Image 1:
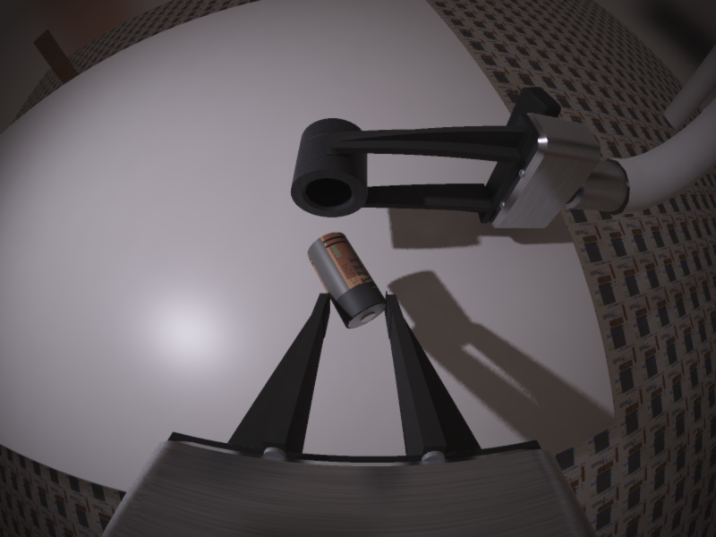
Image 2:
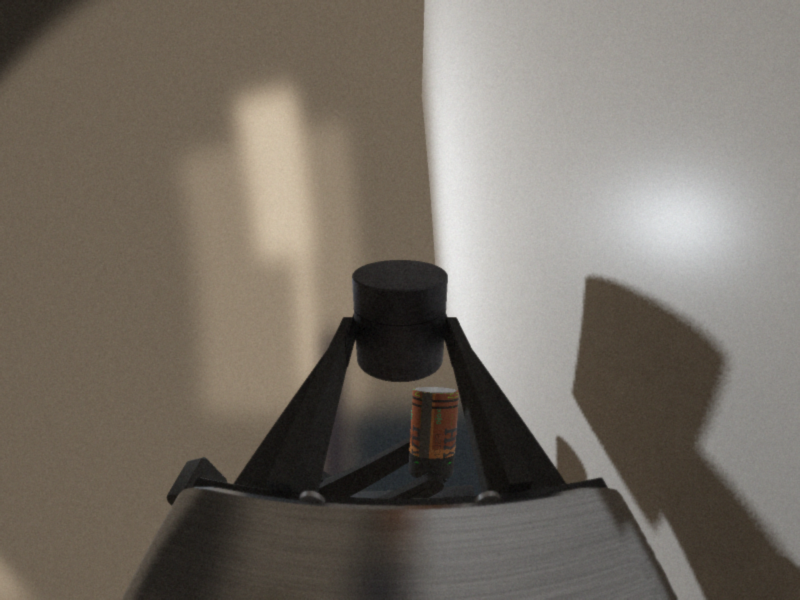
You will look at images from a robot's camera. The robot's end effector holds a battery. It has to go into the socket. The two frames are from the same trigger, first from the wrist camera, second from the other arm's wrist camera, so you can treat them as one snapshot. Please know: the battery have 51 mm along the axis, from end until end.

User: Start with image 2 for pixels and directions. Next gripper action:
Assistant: Tilt the battery's rear end 30° farther from the camera, pivoting on its tip. Shift the battery 20 mm left and 2 mm closer to the camera. Then push it straight in.
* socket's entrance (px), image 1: (328, 195)
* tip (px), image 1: (326, 246)
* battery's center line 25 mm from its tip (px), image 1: (345, 279)
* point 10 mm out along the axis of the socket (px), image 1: (327, 209)
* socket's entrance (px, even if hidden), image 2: (399, 356)
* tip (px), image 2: (435, 389)
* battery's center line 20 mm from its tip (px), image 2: (433, 424)
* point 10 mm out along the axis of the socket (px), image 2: (399, 372)
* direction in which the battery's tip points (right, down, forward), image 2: [0.05, -0.99, 0.12]
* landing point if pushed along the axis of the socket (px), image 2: (438, 355)
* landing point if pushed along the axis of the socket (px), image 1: (329, 215)
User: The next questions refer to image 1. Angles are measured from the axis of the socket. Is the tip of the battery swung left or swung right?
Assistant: It's swung left.
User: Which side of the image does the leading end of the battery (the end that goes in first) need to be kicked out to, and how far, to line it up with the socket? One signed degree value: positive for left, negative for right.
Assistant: -29°
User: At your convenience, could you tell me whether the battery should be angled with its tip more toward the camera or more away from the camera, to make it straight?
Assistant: Toward
